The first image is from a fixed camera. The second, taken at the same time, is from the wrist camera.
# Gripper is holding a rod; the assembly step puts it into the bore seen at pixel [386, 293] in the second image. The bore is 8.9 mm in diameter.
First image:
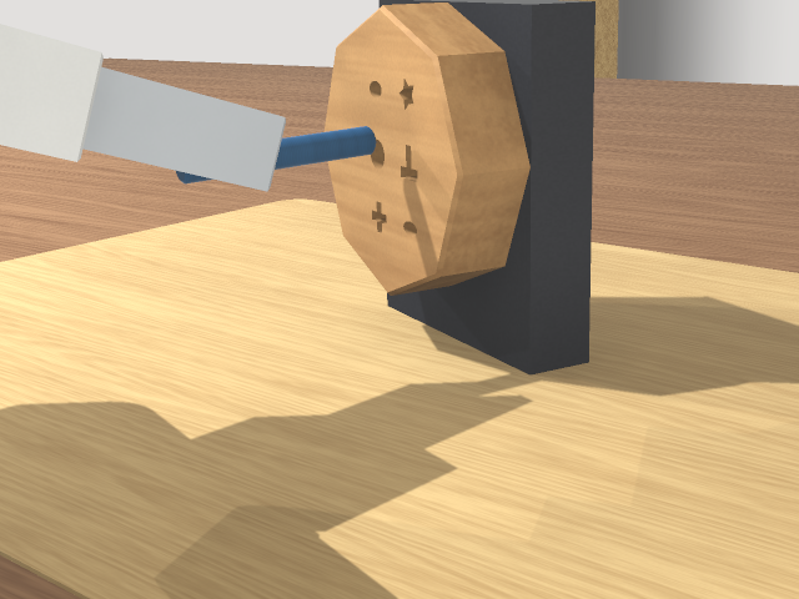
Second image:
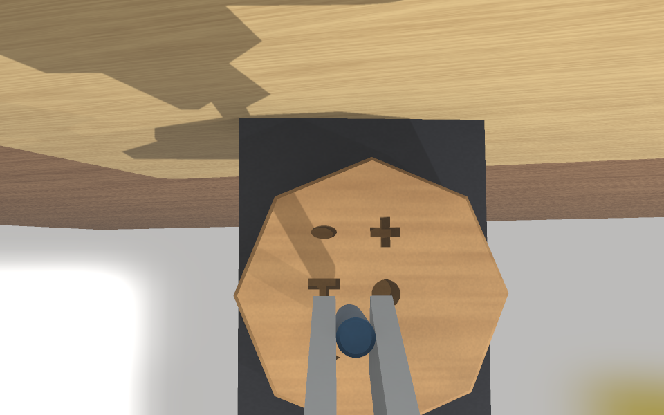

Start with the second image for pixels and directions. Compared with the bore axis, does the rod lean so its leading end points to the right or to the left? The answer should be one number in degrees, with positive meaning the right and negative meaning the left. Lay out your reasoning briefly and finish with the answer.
Leading end at (349, 318)
50 mm back along its center line: (354, 334)
If it were straight, that would be at (370, 341)
The difference has a component of 16.2 px to the left
At about 4.62 px/mm, that's 16.2 / 4.62 = 3.5 mm
Its tail end leans asin(3.5 / 50) = 4° that way, so its leading end points to the right
Final answer: 4
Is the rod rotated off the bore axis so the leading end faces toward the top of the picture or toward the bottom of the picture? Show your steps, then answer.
Leading end at (349, 318)
50 mm back along its center line: (354, 334)
If it were straight, that would be at (370, 341)
The difference has a component of 7.5 px toward the top of the picture
At about 4.7 px/mm, that's 7.5 / 4.7 = 1.6 mm
Its tail end leans asin(1.6 / 50) = 2° that way, so its leading end points toward the bottom of the picture
Final answer: down
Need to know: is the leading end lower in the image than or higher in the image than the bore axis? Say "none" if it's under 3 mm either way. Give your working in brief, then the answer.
Leading end at (349, 318), bore at (386, 293)
Gap along the axis ≈ 8.5 mm
Pushed straight in, it lands at (346, 315)
Its miss has a component of 21.2 px toward the bottom of the picture
Scale that way ≈ 3.27 px/mm
Offset = 21.2 / 3.27 = 6.5 mm
Final answer: lower
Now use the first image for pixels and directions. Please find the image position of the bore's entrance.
(377, 154)
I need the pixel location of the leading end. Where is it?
(370, 140)
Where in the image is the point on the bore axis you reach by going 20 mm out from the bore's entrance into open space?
(316, 160)
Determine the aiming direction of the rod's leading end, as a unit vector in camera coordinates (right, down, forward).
[0.84, -0.20, 0.50]
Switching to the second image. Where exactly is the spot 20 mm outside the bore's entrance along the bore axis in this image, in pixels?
(396, 298)
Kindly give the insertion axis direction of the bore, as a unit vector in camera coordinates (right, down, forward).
[-0.07, 0.07, 1.00]
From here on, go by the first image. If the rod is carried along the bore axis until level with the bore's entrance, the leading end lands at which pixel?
(396, 137)
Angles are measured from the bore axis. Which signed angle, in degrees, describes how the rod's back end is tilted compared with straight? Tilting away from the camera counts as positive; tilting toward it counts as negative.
-4°
